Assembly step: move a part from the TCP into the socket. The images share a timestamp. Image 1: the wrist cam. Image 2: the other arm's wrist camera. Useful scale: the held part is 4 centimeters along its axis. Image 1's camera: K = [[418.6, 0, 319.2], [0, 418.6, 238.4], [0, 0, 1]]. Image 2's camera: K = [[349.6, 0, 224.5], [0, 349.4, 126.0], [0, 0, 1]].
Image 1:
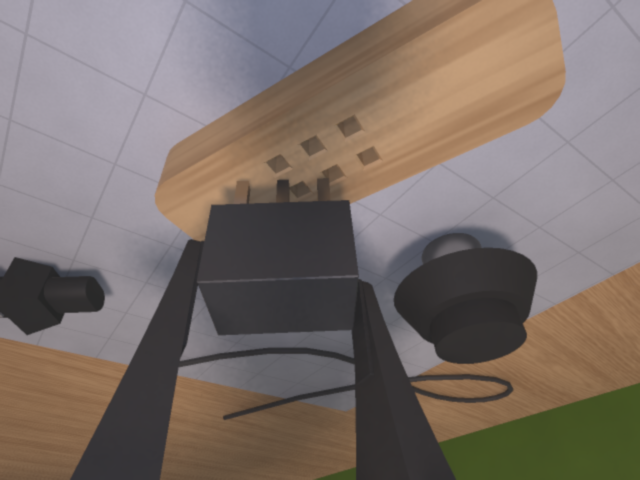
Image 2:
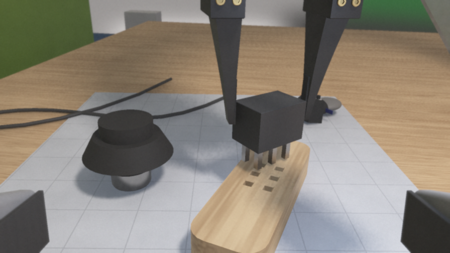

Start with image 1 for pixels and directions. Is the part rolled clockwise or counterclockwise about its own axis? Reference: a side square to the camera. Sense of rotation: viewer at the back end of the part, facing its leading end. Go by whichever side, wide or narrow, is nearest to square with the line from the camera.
Counterclockwise

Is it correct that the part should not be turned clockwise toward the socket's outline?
Yes

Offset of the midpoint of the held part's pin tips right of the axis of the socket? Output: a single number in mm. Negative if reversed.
-11.9

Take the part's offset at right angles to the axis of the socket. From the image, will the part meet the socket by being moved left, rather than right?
No

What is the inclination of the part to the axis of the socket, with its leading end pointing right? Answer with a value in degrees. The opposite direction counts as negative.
0

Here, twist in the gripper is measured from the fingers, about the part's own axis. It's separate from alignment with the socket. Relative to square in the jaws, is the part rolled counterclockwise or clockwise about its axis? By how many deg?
Counterclockwise, 25°

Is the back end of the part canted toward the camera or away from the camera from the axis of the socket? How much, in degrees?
0°

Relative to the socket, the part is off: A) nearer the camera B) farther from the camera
B

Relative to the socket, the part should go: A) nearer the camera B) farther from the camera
A
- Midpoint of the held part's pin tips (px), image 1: (284, 198)
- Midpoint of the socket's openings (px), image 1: (323, 162)
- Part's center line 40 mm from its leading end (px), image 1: (282, 308)
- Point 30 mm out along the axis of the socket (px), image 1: (328, 238)
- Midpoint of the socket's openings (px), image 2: (264, 175)
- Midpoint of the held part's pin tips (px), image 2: (265, 158)
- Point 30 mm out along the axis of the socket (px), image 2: (267, 130)
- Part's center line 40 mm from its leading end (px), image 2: (270, 101)
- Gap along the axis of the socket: 1.8 mm
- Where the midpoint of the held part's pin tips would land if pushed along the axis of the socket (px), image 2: (265, 161)
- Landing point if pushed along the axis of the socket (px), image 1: (284, 194)
